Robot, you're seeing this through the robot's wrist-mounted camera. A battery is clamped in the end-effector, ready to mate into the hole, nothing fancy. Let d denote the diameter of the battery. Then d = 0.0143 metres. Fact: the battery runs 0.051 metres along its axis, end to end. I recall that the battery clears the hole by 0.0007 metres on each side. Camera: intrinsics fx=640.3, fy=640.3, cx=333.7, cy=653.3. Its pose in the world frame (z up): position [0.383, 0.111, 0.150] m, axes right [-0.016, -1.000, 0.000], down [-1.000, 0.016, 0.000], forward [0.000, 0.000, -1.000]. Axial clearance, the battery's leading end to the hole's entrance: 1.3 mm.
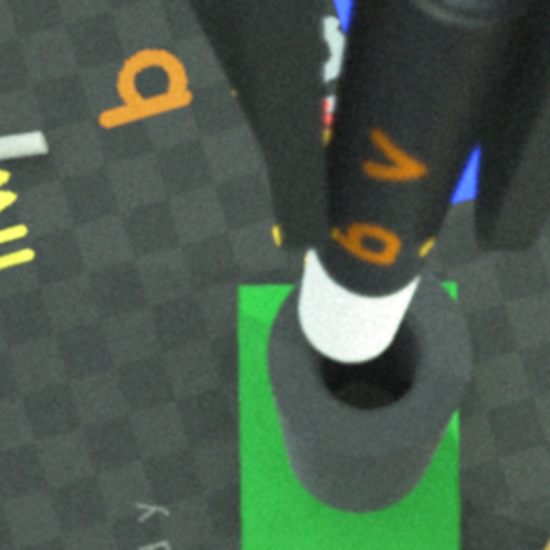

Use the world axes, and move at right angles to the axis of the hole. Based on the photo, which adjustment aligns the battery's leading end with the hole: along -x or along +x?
-x
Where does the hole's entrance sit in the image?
(369, 354)
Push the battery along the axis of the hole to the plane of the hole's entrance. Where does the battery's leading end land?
(347, 319)
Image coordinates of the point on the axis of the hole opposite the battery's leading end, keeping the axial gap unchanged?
(369, 350)
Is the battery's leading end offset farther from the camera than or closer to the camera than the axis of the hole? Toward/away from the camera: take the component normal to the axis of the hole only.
farther
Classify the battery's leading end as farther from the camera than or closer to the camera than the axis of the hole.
farther
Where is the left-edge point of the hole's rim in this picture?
(316, 350)
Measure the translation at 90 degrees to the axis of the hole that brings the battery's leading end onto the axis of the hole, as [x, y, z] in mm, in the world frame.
[-5.4, -3.1, 0.0]
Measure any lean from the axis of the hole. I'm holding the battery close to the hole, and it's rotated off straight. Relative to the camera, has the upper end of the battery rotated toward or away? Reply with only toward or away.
away
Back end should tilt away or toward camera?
toward
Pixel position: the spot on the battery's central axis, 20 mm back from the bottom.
(376, 219)
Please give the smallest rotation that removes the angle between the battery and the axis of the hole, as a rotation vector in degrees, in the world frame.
[-8, -1, 0]
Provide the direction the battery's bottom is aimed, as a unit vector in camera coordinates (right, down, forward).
[-0.15, 0.03, 0.99]
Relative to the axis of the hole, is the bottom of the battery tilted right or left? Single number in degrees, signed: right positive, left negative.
-8
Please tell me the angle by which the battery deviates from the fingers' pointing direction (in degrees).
9
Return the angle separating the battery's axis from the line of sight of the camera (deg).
31
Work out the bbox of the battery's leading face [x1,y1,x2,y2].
[300, 266, 394, 362]
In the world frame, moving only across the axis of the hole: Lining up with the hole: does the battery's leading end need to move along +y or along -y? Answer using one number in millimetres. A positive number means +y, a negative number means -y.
-3.1
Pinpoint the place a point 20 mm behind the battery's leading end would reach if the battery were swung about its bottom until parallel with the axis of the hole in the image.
(351, 223)
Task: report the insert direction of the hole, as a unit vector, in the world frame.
[0.00, 0.00, -1.00]
